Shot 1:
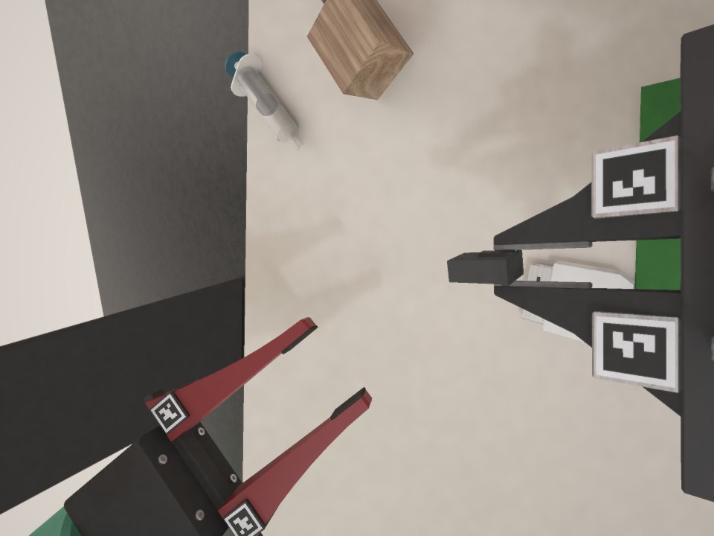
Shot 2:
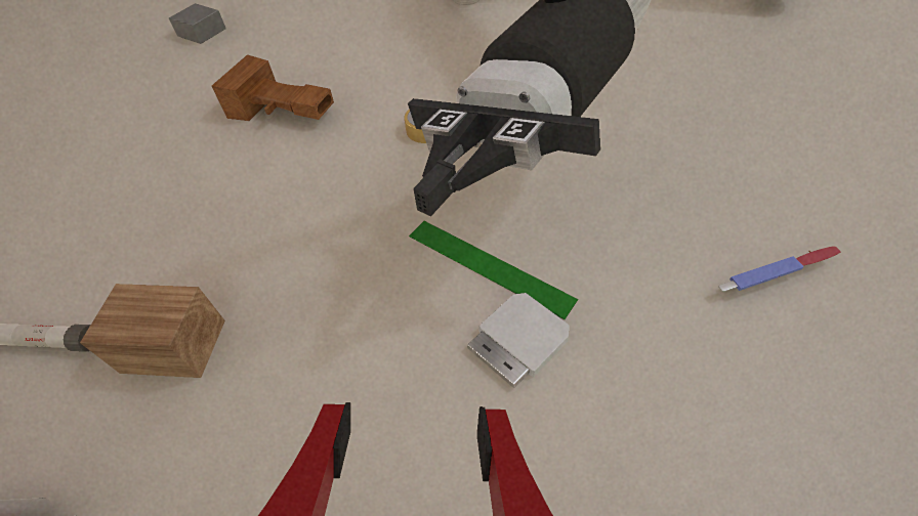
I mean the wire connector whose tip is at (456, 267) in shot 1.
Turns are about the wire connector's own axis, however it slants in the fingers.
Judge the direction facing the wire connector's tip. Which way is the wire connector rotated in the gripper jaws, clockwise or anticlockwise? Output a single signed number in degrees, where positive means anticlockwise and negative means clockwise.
-13

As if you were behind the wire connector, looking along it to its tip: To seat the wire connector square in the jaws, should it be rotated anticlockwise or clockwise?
clockwise
